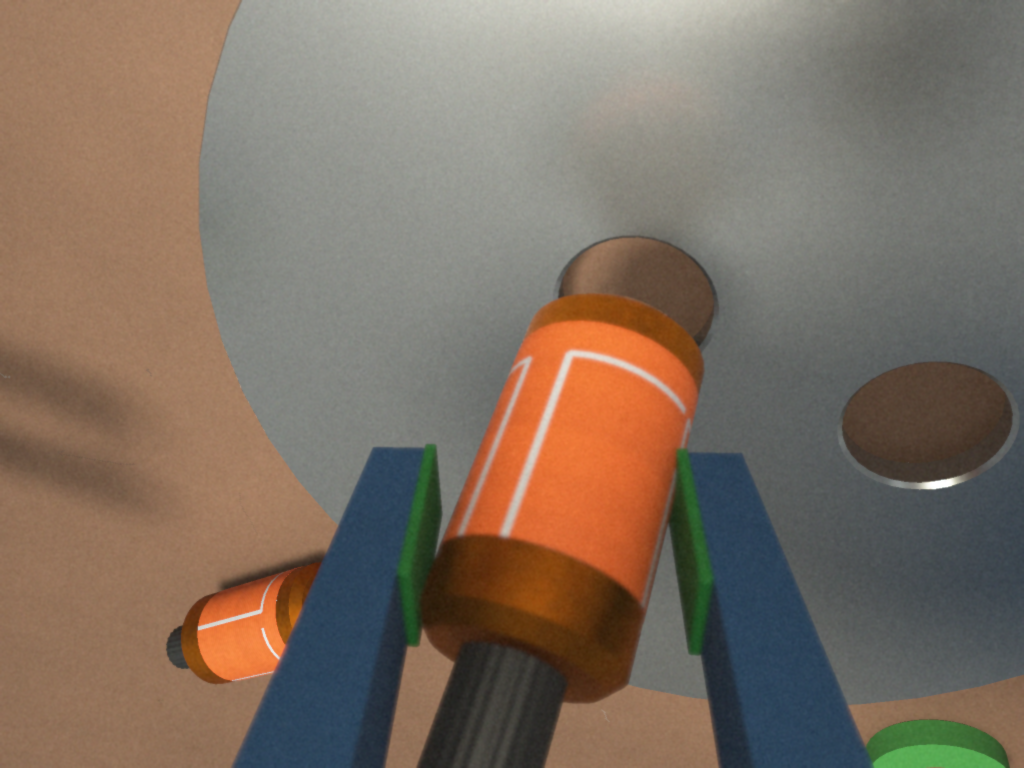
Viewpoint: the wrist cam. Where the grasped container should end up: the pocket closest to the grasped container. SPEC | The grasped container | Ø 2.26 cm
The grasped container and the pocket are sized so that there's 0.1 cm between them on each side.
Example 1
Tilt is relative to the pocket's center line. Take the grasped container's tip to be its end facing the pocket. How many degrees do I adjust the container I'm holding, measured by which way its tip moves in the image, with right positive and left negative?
-4°

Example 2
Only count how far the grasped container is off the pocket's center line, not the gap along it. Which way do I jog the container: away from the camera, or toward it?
away

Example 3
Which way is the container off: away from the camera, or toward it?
toward

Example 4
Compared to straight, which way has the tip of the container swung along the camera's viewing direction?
Toward the camera

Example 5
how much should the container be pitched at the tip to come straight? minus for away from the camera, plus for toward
-18°

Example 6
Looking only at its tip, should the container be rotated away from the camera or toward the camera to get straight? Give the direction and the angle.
Away from the camera, 18°
